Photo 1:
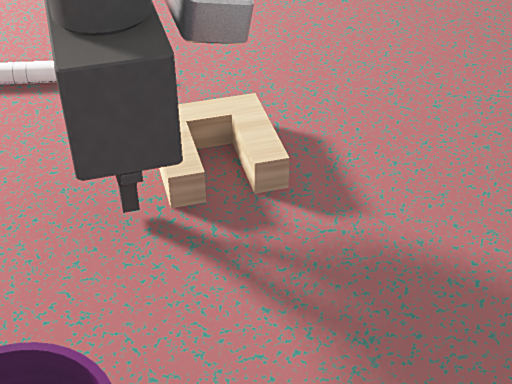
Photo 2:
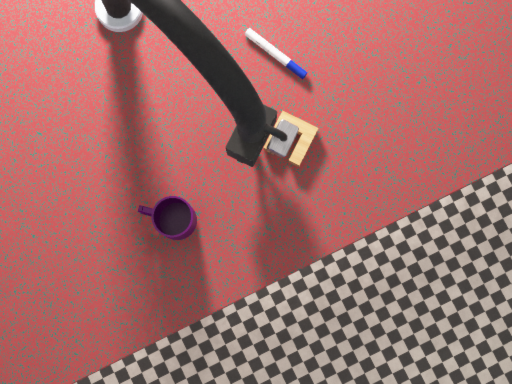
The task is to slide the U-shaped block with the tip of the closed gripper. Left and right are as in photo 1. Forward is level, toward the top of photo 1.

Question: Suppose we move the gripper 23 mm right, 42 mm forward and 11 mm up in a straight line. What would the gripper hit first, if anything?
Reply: The U-shaped block
